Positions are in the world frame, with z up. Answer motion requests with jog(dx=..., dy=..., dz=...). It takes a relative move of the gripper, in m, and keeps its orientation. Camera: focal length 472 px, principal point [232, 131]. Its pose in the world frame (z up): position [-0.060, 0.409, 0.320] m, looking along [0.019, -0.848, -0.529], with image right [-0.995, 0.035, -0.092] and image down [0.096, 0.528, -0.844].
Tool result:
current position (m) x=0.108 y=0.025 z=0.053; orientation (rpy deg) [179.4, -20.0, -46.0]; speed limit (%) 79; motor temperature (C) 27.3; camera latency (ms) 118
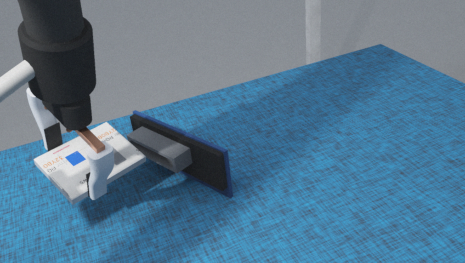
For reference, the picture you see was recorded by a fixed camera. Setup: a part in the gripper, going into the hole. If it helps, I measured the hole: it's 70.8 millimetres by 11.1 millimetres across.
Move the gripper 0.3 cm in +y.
jog(dx=0.000, dy=0.003, dz=0.000)
